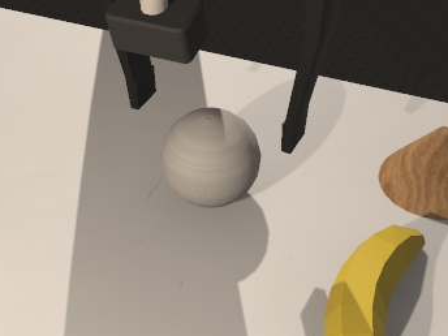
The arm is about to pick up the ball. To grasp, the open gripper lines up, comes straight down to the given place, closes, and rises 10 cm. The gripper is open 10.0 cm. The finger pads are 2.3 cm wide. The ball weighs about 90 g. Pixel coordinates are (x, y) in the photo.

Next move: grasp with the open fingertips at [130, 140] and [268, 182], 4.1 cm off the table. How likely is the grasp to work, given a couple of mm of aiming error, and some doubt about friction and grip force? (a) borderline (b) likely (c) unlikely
b
